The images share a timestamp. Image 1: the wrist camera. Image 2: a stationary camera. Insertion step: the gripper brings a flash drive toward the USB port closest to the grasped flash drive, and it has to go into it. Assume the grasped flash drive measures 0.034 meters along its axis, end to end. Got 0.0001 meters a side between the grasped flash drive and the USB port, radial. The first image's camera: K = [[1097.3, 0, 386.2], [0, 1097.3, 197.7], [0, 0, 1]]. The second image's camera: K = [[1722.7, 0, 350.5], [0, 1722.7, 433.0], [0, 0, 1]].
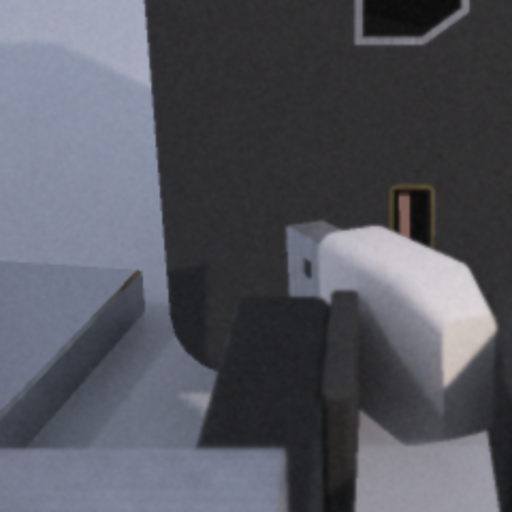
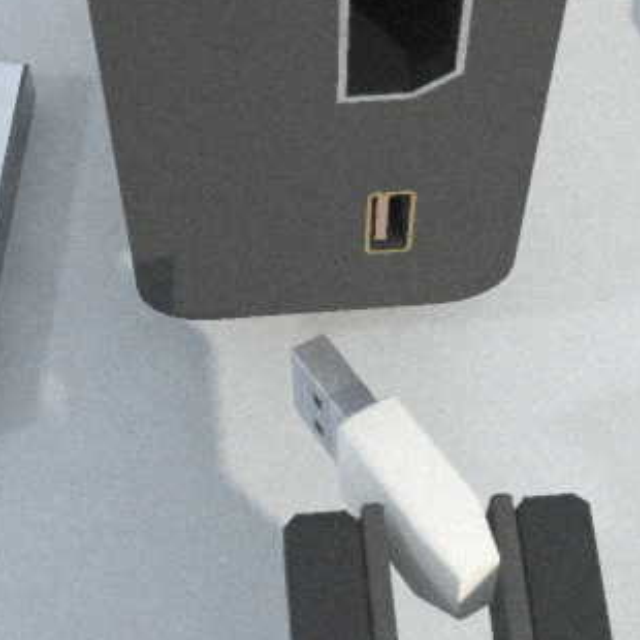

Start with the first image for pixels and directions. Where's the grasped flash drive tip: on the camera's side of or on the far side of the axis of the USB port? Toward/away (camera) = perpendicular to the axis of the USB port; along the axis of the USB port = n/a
camera's side
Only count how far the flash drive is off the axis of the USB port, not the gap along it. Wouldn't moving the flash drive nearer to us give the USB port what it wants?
No
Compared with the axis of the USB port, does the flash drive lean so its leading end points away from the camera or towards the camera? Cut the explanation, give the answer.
away
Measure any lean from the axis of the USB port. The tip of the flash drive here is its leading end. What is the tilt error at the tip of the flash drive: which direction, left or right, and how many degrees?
Left, 27°
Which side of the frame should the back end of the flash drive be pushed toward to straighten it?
Left
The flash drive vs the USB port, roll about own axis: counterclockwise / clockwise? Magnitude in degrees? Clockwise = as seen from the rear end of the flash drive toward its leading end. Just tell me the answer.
0°
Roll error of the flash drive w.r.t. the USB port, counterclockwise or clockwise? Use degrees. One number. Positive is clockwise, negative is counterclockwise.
0
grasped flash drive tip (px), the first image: (307, 276)
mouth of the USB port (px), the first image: (411, 233)
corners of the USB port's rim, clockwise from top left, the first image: (393, 188), (430, 188), (430, 277), (393, 277)
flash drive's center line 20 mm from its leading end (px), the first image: (392, 329)
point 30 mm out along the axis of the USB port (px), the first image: (418, 341)
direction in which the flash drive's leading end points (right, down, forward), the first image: [-0.46, -0.18, 0.87]
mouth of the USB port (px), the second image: (389, 222)
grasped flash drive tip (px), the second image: (308, 371)
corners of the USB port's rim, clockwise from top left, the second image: (372, 195), (411, 193), (406, 248), (368, 251)
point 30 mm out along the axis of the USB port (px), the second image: (417, 442)
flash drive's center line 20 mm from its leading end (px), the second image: (405, 496)
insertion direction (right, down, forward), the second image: [-0.09, -0.89, 0.44]
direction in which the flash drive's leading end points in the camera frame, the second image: [-0.54, -0.70, 0.47]
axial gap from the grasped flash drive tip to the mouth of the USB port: 21.8 mm
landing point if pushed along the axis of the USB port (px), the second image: (293, 211)
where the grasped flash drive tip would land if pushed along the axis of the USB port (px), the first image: (319, 206)
